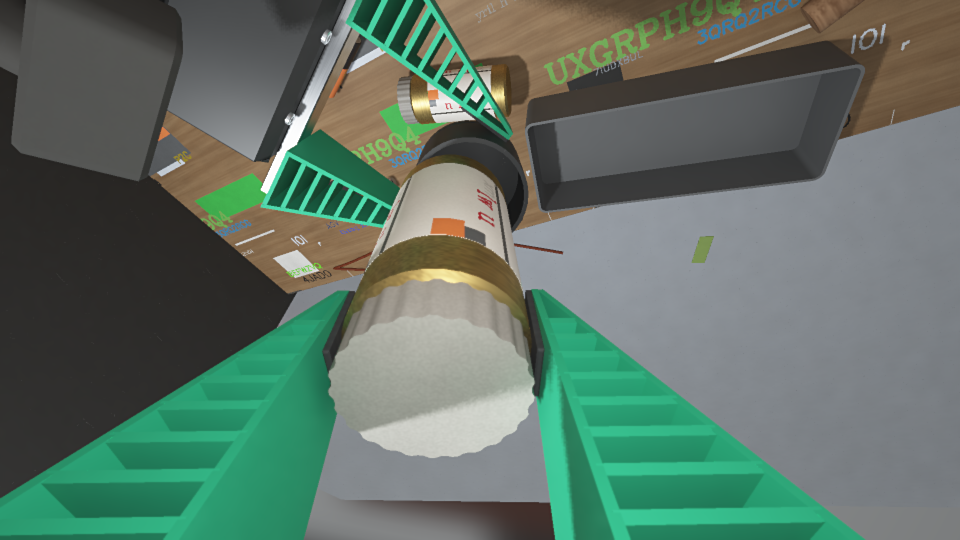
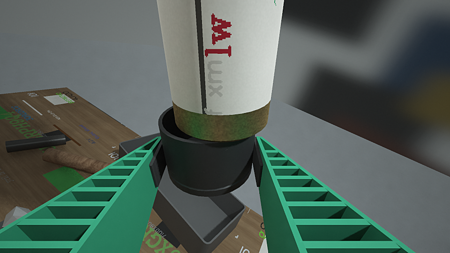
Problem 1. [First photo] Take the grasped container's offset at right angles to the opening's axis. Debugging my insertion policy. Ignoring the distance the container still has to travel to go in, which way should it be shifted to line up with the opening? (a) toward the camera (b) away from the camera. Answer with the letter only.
a

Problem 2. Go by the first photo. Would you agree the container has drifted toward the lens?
No

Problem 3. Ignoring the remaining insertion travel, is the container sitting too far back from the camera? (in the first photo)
Yes.

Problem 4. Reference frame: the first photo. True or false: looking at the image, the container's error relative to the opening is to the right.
False

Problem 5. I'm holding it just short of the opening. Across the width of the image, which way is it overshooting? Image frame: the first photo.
To the left.
